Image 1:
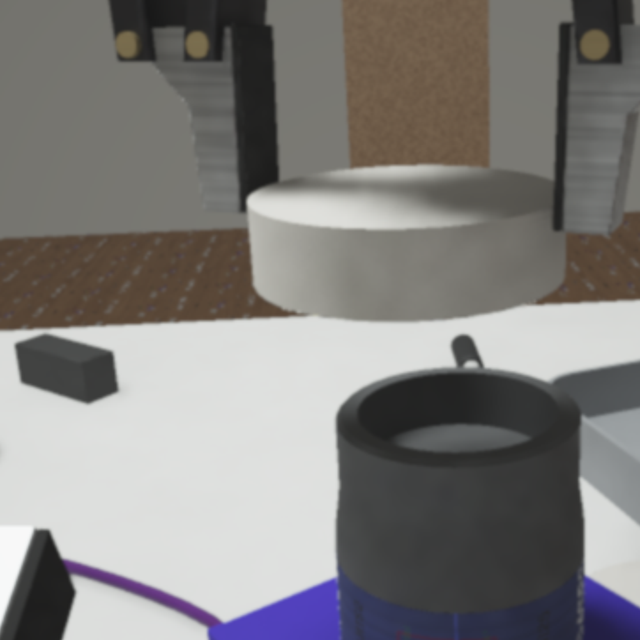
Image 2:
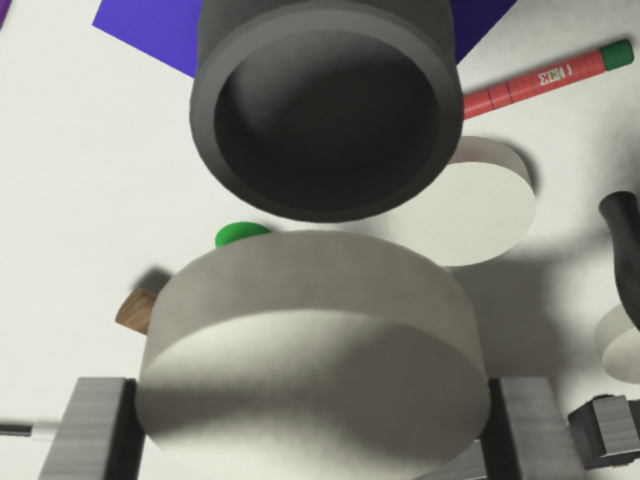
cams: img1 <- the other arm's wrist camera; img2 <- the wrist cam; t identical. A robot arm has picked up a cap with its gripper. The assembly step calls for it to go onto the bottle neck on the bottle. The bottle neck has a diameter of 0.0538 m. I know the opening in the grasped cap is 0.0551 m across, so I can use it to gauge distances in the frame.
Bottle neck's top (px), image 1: [457, 408]
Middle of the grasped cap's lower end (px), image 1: [409, 274]
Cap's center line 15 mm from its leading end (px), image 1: [407, 197]
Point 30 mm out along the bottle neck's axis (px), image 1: [455, 276]
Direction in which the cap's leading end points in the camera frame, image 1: [0.02, 0.94, 0.33]
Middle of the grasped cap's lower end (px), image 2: [313, 340]
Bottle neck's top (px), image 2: [326, 130]
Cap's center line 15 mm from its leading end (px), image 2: [312, 414]
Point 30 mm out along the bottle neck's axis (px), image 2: [327, 242]
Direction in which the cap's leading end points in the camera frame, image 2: [0.00, -0.73, 0.69]
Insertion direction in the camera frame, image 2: [0.00, -0.73, 0.69]
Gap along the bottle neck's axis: 36 mm
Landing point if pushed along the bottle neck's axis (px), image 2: [313, 205]
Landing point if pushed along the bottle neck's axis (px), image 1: [415, 445]
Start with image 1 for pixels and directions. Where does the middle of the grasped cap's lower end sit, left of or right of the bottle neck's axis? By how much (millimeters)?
Left, 9 mm
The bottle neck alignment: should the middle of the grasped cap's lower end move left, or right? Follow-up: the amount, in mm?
Right, 9 mm
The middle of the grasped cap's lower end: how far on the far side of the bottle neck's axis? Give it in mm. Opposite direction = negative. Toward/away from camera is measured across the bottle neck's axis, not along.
-18
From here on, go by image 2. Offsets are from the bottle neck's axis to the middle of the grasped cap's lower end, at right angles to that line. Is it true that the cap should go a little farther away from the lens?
No
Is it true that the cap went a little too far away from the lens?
Yes
